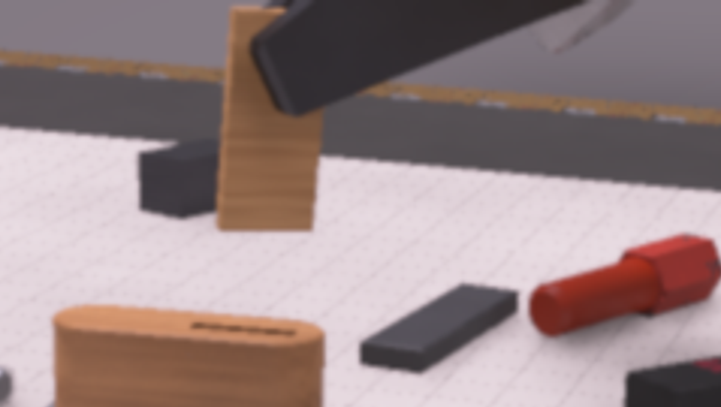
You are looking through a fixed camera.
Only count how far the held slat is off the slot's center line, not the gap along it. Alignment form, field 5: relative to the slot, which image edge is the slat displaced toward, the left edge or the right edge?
Right edge
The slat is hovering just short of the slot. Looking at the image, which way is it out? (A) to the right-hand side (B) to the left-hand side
A
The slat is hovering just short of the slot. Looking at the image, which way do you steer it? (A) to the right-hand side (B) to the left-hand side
B
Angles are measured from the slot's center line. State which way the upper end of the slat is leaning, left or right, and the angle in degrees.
Right, 4 degrees
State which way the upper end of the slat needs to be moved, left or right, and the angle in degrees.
Left, 4 degrees
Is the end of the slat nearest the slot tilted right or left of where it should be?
left
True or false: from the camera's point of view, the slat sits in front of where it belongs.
True
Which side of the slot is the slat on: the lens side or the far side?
the lens side
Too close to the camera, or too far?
Too close.
